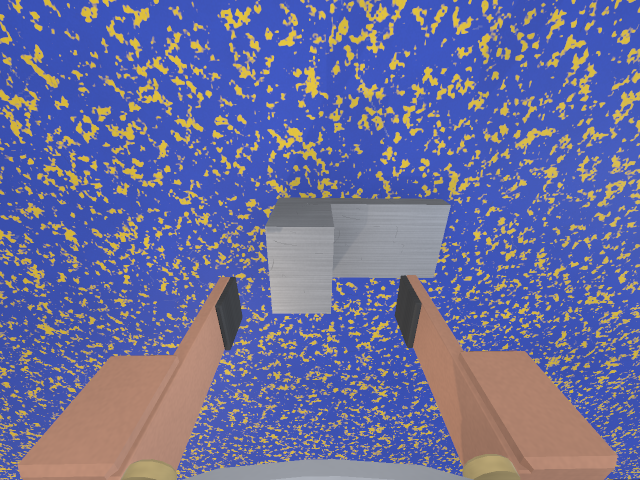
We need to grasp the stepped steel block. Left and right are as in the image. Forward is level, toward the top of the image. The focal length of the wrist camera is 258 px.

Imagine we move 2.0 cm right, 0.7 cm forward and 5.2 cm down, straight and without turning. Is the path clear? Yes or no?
No
